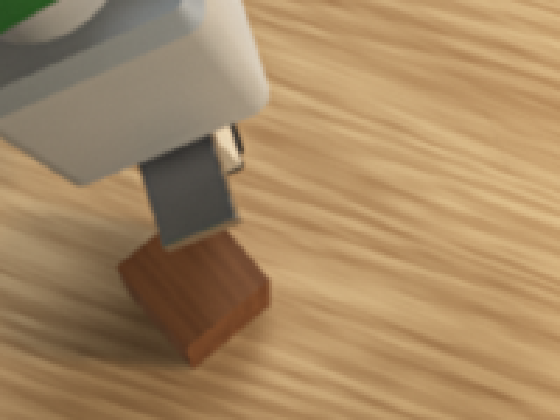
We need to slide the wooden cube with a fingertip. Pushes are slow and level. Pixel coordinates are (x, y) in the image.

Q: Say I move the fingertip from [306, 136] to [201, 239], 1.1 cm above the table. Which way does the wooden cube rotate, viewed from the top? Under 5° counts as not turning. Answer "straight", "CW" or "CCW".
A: CCW
